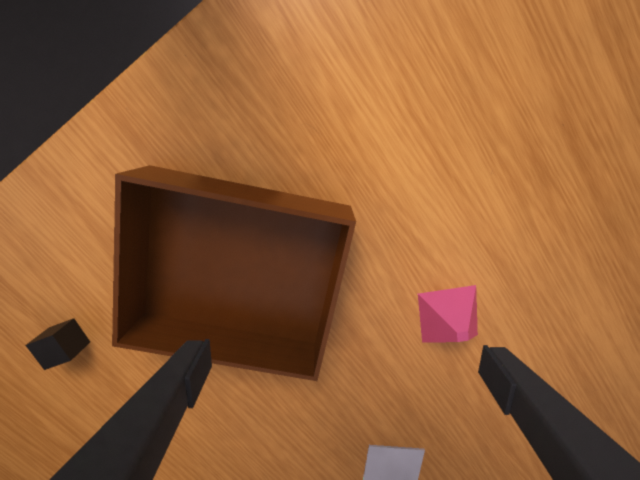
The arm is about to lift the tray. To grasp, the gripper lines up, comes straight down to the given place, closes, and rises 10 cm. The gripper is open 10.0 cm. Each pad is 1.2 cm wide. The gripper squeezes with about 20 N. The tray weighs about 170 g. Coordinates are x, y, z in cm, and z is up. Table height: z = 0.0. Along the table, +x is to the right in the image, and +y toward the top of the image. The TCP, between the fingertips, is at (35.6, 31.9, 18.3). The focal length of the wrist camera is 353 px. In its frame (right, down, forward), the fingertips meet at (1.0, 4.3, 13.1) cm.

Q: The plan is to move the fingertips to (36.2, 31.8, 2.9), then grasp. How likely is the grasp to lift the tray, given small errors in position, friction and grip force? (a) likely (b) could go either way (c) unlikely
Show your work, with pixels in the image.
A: Open fingertips: (276, 233) and (403, 236)
Their height above the table: 2.9 cm
Way in: clear.
The fingers overlap it by 2.1 cm from their tips.
Width at the pads: 0.5 cm
Once gripped, the pads press on it head-on.
Weight: about 170 g
Center of mass: (236, 270), 9.9 cm horizontally from the middle of where it's gripped
The pads can hold that.
Answer: a

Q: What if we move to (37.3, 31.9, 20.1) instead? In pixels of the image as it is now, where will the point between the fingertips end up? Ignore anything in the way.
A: (398, 389)

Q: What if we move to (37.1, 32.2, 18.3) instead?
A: (386, 350)

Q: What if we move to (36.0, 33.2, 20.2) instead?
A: (361, 359)

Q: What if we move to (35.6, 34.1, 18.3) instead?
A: (347, 304)

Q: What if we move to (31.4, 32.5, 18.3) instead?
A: (230, 340)

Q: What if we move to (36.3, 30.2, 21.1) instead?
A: (371, 457)

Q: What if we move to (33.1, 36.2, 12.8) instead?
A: (287, 208)
